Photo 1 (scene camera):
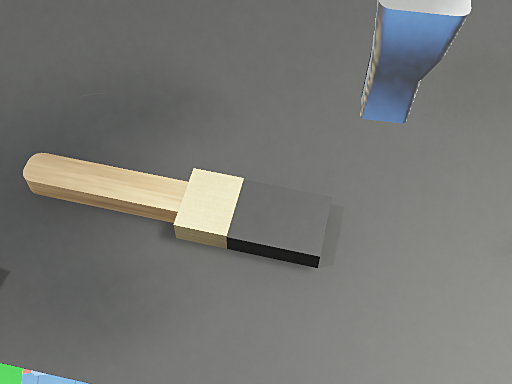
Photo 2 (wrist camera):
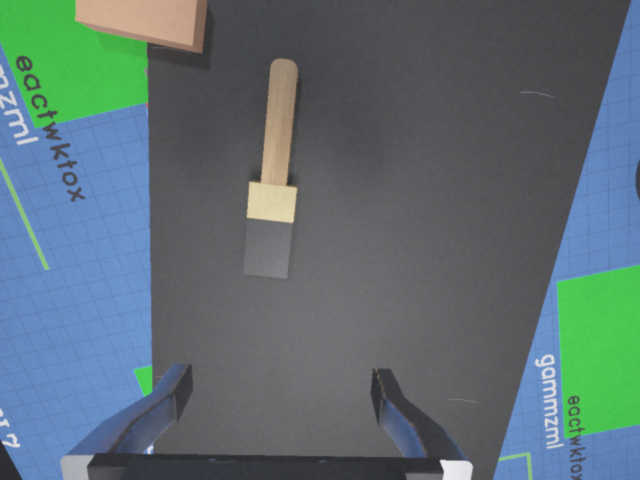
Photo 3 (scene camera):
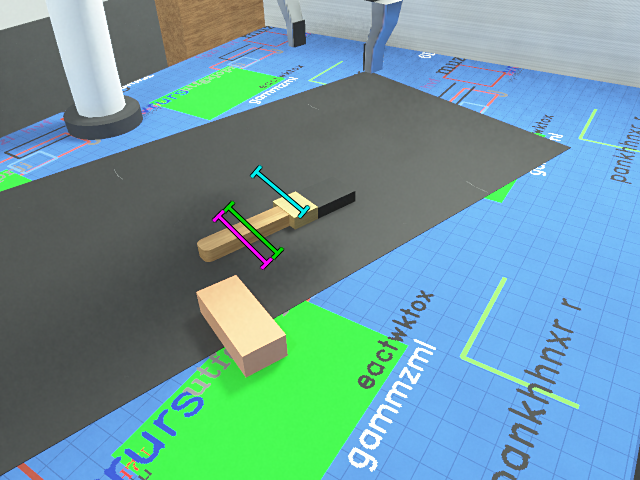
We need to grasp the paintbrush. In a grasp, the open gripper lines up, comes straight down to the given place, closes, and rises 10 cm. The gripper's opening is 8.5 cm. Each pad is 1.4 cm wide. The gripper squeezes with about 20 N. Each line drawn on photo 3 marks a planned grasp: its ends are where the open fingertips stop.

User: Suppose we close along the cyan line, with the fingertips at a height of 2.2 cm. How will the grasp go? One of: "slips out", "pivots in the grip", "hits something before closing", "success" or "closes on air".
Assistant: closes on air

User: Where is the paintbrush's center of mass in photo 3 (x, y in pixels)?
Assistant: [286, 214]
